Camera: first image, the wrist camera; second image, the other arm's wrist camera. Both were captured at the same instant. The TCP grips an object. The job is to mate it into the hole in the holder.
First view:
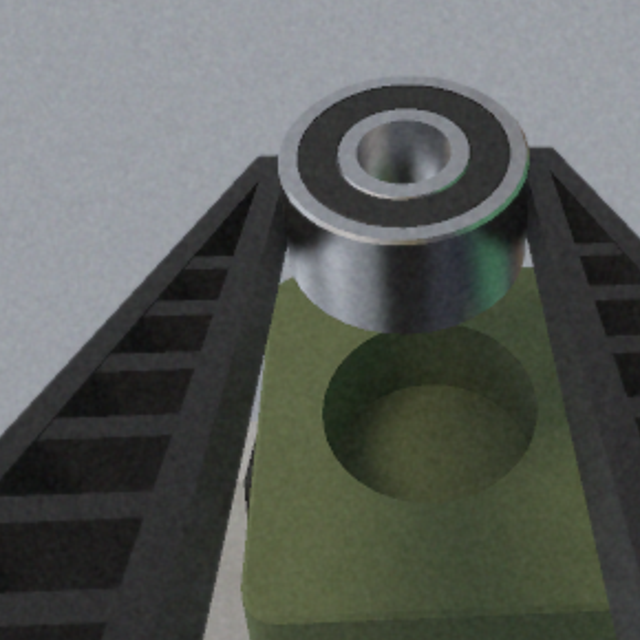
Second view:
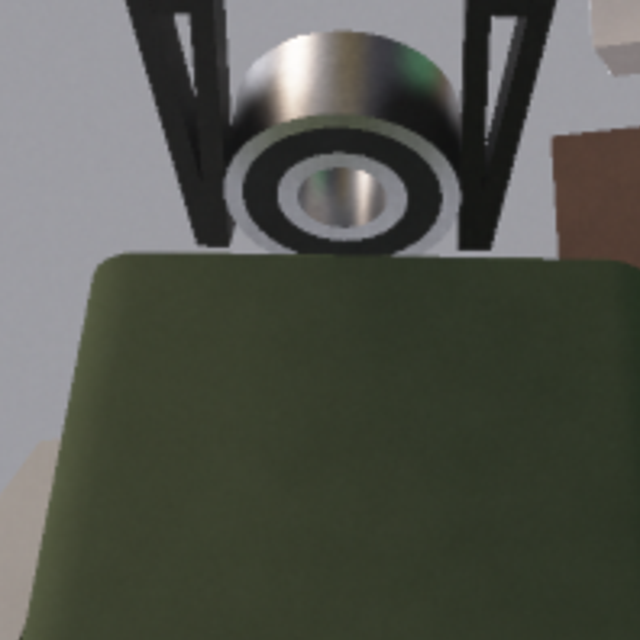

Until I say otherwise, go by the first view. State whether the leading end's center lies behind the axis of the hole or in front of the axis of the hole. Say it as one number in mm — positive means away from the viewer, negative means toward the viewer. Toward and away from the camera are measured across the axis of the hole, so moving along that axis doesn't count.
-0.3
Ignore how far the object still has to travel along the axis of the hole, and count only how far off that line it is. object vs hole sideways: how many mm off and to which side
1.6 mm, left
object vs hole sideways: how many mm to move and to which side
1.6 mm, right
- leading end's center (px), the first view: [407, 240]
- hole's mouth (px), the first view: [429, 406]
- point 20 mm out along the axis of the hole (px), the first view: [425, 271]
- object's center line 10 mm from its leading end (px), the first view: [404, 158]
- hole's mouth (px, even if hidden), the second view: [348, 423]
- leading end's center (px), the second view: [342, 198]
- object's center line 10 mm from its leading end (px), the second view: [347, 121]
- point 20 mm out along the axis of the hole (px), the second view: [357, 237]
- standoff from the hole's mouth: 24.5 mm
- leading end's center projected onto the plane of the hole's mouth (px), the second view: [328, 420]
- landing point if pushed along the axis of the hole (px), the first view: [414, 409]
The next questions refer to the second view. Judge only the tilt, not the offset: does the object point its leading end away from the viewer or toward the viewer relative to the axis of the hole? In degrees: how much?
0.0°
